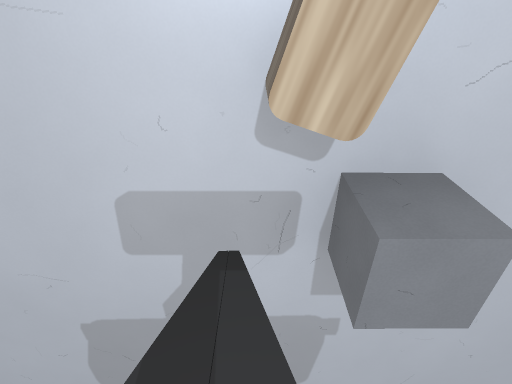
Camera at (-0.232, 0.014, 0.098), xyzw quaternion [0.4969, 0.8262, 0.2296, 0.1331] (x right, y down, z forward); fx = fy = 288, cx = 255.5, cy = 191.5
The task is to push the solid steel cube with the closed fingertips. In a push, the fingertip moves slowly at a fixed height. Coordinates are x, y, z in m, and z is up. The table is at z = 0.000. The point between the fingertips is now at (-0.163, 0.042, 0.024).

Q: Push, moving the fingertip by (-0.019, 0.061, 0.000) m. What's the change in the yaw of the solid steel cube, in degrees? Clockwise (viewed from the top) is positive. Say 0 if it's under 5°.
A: -29
